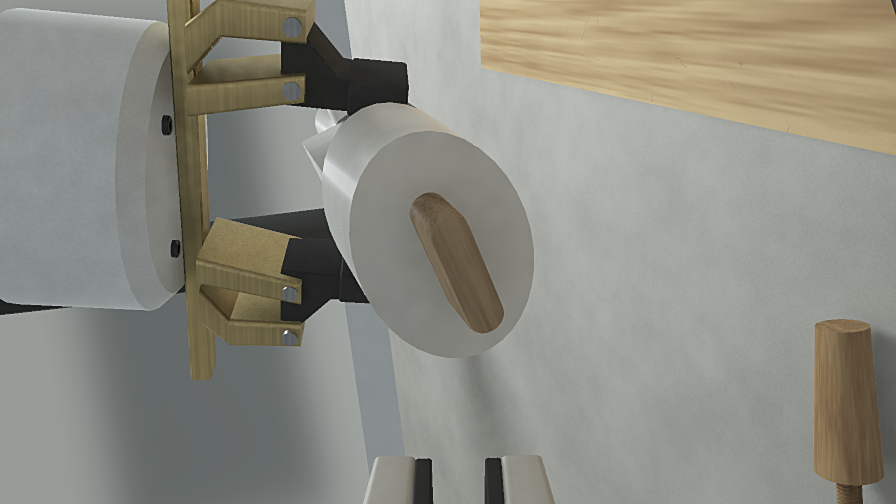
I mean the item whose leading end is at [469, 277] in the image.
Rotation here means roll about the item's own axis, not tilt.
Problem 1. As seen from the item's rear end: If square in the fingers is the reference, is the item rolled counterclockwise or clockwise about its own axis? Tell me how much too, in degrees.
27 degrees clockwise
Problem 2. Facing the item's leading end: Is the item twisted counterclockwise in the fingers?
Yes
